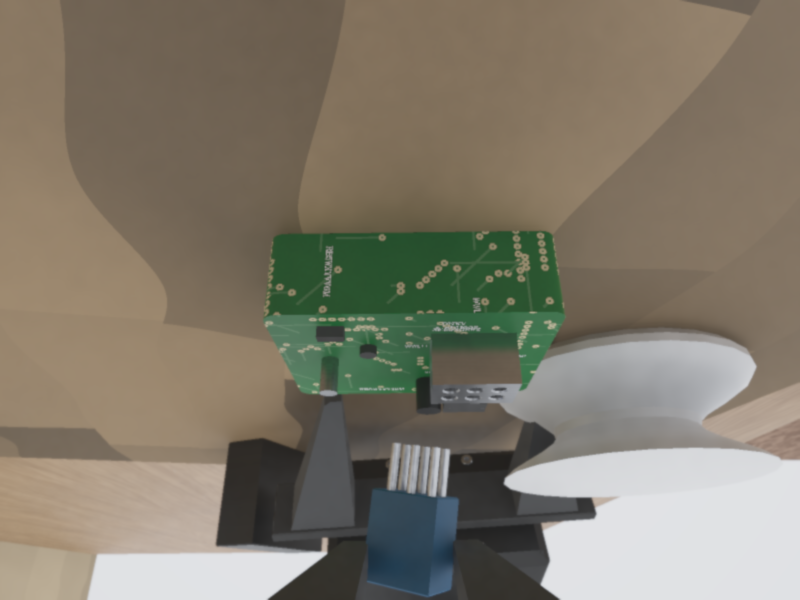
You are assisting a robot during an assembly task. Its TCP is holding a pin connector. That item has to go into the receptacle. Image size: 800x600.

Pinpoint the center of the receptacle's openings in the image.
(474, 394)
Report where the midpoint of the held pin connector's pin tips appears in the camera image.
(421, 446)
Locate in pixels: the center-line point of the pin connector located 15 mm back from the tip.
(413, 515)
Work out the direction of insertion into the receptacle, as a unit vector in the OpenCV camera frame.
[-0.01, -0.88, 0.47]
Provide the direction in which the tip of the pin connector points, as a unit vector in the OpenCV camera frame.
[0.11, -0.95, 0.27]
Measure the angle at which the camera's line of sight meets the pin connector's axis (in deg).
88.9°
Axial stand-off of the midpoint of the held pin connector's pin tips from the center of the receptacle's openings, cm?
0.72 cm
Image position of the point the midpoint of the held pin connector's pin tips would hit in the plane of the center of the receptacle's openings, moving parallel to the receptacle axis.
(420, 415)
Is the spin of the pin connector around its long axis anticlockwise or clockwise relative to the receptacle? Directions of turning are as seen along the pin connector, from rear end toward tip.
anticlockwise
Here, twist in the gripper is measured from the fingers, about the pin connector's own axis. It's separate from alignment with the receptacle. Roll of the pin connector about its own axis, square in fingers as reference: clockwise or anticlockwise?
anticlockwise
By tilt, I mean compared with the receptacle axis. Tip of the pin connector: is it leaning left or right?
Right.
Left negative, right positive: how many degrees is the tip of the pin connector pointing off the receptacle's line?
8.0°
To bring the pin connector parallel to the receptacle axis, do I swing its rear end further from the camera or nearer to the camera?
nearer
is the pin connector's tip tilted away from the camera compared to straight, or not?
no
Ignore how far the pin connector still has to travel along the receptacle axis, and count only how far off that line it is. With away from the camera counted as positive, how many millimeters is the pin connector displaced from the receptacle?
15.2 mm
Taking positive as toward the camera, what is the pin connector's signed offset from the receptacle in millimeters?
-15.2 mm
